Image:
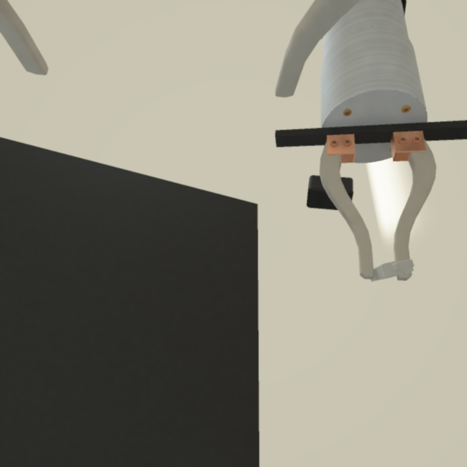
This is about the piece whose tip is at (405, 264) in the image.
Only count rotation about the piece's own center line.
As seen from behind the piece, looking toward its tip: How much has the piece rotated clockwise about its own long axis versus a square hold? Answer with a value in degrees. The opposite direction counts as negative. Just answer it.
15
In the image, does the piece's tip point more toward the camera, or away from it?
toward
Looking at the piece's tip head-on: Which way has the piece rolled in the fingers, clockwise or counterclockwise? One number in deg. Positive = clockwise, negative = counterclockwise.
-15
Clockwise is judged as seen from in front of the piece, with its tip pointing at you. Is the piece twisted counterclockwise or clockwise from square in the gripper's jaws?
counterclockwise
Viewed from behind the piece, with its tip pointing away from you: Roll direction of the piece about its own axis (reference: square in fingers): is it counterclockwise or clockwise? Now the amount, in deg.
15 deg clockwise
